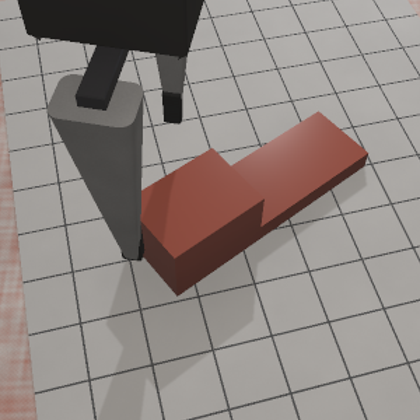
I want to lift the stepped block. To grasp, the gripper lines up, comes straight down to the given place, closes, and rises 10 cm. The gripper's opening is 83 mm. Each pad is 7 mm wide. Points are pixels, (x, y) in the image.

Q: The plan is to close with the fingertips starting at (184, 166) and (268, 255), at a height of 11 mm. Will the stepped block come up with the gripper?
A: Yes.
